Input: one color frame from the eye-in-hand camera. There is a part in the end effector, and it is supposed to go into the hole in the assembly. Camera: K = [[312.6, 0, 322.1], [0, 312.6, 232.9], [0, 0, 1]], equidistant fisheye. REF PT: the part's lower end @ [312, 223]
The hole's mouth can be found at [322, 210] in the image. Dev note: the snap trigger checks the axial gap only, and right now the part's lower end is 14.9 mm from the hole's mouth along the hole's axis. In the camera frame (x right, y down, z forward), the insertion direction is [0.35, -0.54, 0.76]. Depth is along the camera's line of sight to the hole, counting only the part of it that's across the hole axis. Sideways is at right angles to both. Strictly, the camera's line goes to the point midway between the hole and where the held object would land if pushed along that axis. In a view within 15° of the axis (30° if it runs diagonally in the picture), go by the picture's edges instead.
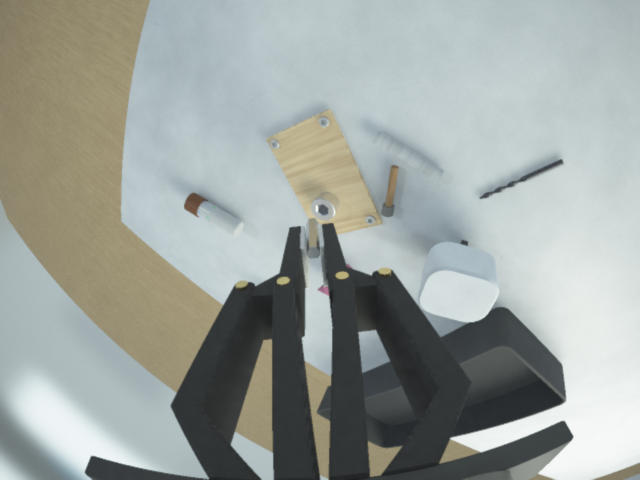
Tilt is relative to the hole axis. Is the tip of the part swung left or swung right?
It's swung left.
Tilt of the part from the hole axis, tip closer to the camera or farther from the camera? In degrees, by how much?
21° farther
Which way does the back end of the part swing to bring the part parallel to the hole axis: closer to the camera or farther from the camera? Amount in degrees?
21° farther
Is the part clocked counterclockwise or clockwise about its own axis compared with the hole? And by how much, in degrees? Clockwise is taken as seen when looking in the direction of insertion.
21° clockwise
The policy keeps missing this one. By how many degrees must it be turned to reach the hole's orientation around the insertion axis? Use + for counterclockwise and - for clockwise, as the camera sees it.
21°
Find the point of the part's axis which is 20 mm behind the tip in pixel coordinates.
[312, 238]
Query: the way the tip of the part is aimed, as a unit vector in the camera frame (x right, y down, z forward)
[-0.05, -0.43, 0.90]
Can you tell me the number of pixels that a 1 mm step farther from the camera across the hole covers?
1.3
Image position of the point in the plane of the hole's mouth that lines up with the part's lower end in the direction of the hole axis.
[321, 210]
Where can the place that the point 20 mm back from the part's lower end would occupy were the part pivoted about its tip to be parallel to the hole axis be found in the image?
[298, 242]
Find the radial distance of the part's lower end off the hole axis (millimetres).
0.7
